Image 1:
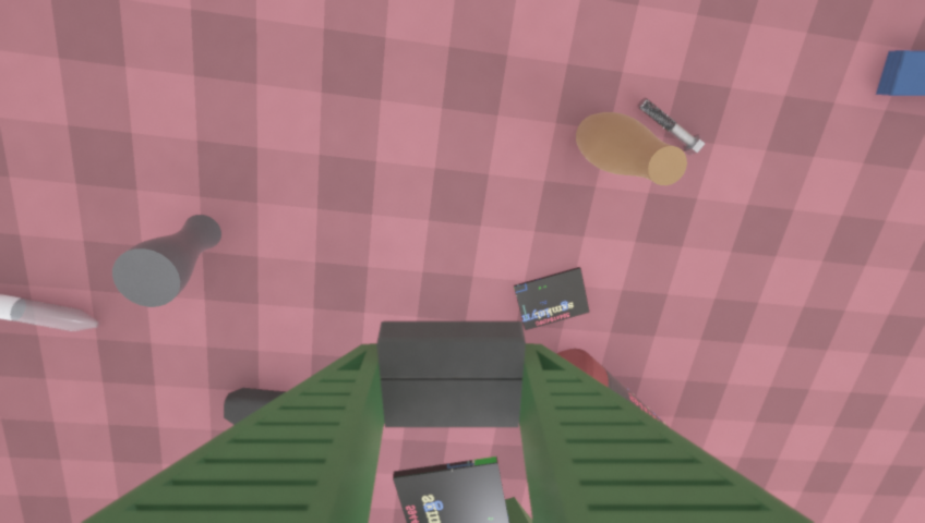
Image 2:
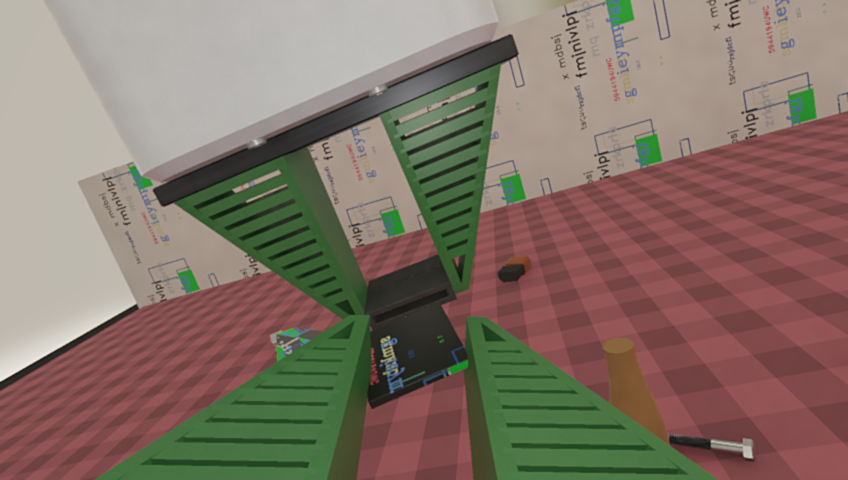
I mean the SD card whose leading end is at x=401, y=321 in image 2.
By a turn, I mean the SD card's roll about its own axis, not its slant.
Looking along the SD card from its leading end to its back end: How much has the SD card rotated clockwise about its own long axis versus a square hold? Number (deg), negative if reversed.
21

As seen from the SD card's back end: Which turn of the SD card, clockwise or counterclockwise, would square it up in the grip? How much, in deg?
clockwise, 21°

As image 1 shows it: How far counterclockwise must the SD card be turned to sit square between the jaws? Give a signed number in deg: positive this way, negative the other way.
21

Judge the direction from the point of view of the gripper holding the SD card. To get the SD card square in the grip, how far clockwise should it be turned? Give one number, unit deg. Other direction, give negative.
21
